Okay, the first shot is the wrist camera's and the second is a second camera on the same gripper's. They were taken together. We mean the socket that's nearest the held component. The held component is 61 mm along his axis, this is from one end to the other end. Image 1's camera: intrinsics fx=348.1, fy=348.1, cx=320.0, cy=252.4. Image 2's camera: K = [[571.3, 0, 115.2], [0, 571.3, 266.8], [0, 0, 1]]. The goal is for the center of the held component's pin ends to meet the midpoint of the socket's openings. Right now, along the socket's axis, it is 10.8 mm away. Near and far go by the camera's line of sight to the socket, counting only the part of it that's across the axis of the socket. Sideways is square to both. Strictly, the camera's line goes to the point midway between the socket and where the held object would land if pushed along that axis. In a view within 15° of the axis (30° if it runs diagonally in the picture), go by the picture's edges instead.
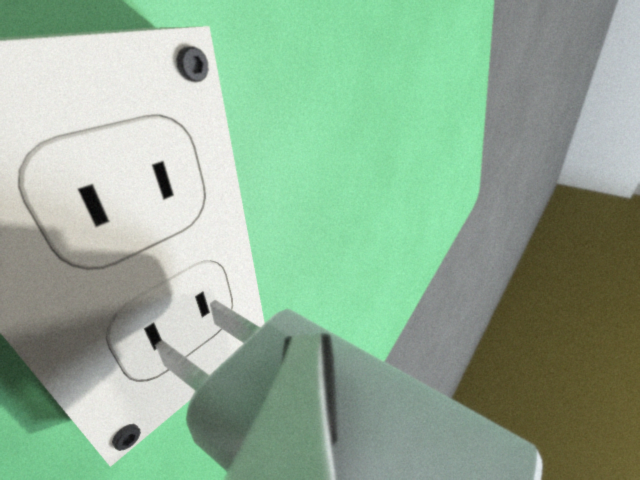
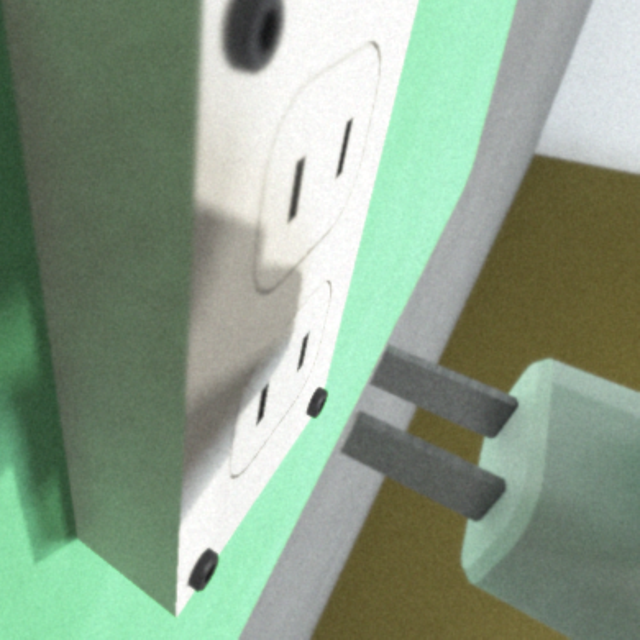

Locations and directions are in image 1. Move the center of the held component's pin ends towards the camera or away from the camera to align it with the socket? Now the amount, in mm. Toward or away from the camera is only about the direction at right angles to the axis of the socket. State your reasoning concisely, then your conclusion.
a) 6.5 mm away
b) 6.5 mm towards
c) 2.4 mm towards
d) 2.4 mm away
Image 1: tip at (189, 330), socket at (179, 319)
Image 2: tip at (361, 394), socket at (283, 377)
Let g be the gap along the axis, d the offset away from image 1's camera, and s the offset downward in image 1
s ≈ 0.4 mm
In image 1 it looks 2.8 mm out along the axis: 0.7 g + 0.72 d = 2.8
In image 2 it looks 9.0 mm out along the axis: 0.97 g + 0.21 d - 0.09 s = 9.0
Solving: g = 10.7 mm, d = -6.5 mm
So: a

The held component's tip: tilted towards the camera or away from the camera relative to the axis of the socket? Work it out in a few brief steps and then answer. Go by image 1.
Tip at (189, 330)
30 mm back along its center line: (311, 415)
If it were straight, that would be at (300, 419)
The difference has a component of 8.8 px away from the camera
At about 2.39 px/mm, that's 8.8 / 2.39 = 3.7 mm
Its rear end leans asin(3.7 / 30) = 7° that way, so its tip points towards the camera
So: towards

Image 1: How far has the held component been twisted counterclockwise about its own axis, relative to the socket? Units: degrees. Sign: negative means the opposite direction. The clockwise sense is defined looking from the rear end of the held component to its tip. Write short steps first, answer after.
Across its tip, its midline runs from (158, 354) to (216, 309)
Matched to the socket, that would run from (158, 354) to (216, 309)
So it's rolled about 0°
So: 0

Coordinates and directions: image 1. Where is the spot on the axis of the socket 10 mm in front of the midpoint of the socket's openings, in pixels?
(205, 340)

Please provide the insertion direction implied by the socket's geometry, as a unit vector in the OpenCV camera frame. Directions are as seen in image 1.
[-0.77, -0.34, 0.54]

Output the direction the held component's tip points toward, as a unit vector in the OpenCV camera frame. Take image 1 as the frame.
[-0.83, -0.37, 0.42]

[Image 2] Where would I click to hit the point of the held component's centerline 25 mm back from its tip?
(604, 507)

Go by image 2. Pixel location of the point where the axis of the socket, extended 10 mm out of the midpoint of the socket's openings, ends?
(354, 410)

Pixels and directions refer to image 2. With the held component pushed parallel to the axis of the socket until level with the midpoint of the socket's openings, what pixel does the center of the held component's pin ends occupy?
(280, 357)

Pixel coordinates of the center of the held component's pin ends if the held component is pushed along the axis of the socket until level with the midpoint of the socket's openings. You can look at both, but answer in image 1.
(161, 307)
